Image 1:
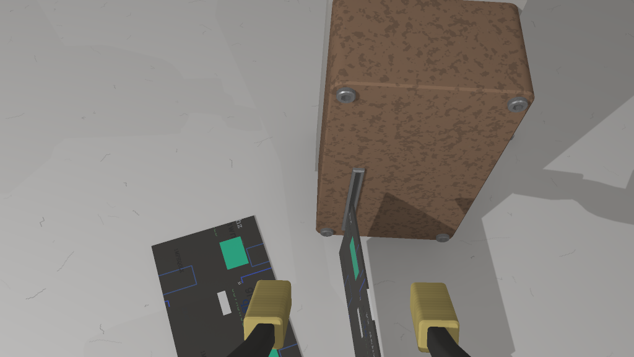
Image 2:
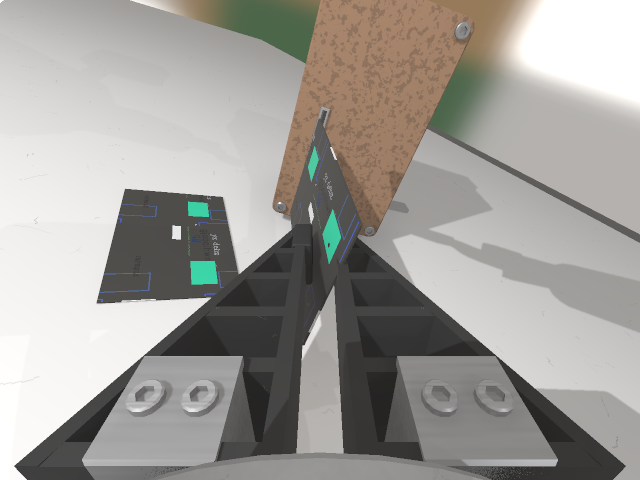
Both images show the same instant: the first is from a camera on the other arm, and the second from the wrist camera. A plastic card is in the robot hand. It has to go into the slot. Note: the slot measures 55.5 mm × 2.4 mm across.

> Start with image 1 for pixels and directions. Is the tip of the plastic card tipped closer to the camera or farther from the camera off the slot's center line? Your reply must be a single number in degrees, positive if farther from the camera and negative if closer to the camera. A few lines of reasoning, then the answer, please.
If it were straight, the plastic card would be seen about 65° from end-on
It's seen about 68° from end-on
Its rear end leans 68 - 65 = 3° farther from the camera, so its tip points closer to the camera
So: -3

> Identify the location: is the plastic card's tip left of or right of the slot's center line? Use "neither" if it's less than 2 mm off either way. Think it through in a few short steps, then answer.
Tip at [345, 230], slot at [352, 203]
Gap along the axis ≈ 13.0 mm
Pushed straight in, it lands at [346, 204]
Its miss has a component of 5.9 px left
Scale that way ≈ 2.23 px/mm
Offset = 5.9 / 2.23 = 2.6 mm
So: left

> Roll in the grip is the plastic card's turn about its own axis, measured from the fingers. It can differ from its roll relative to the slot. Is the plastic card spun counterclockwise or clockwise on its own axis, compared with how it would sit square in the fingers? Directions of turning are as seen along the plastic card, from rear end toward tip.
clockwise

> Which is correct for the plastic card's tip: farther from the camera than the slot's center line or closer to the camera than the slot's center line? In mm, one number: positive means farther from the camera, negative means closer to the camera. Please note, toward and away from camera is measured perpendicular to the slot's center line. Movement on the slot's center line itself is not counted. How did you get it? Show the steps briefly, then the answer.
Image 1: tip at [345, 230], slot at [352, 203]
Image 2: tip at [303, 169], slot at [310, 161]
Let g be the gap along the axis, d the offset away from image 1's camera, and s the offset to the right in image 1
s ≈ -2.7 mm
In image 1 it looks 11.7 mm out along the axis: 0.89 g + 0.46 d = 11.7
In image 2 it looks 4.6 mm out along the axis: 0.34 g + 0.94 d + 0.04 s = 4.6
Solving: g = 13.0 mm, d = 0.3 mm
So: 0.3

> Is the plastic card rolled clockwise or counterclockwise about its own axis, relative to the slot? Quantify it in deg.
clockwise, 1 degree

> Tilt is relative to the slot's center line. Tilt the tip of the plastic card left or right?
Right
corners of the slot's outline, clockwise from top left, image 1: [355, 172], [361, 173], [349, 230], [344, 229]
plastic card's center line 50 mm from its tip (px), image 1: [365, 346]
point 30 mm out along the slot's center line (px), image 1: [351, 267]
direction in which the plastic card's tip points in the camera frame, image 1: [-0.13, -0.88, 0.46]
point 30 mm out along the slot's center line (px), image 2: [307, 183]
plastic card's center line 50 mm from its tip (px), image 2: [314, 225]
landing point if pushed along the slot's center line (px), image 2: [305, 160]

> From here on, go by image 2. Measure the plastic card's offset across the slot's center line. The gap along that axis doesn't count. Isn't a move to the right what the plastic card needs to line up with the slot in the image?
Yes

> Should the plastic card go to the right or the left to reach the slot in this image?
The right
